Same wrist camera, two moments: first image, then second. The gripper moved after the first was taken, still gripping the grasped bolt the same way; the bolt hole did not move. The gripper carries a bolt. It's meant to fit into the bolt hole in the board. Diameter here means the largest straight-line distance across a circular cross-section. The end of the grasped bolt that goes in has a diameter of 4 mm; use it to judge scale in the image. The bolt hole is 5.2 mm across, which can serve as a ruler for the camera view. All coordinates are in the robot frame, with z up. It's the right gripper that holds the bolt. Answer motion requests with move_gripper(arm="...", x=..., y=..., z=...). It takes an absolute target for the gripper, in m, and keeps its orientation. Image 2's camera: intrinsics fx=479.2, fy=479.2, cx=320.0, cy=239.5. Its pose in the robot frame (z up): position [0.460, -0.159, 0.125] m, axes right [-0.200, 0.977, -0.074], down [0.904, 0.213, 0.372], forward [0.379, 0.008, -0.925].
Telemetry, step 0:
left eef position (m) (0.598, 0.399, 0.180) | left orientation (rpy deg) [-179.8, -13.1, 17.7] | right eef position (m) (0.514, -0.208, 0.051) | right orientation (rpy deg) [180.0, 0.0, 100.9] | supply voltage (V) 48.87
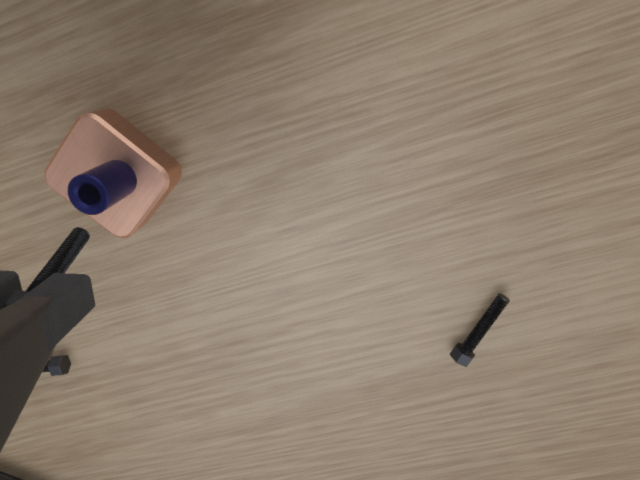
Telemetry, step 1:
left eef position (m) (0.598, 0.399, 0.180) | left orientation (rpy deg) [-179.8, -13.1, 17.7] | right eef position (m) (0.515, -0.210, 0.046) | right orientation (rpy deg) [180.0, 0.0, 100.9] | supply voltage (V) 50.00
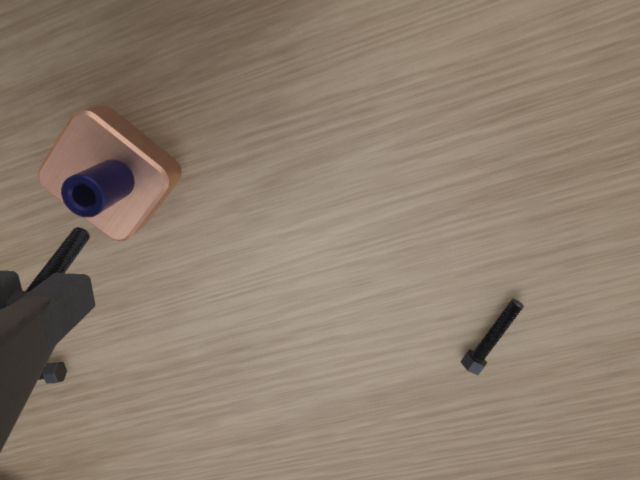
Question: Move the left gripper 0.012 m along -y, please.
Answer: move_gripper(arm="left", x=0.598, y=0.387, z=0.180)
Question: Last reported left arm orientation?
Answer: [-179.8, -13.1, 17.7]
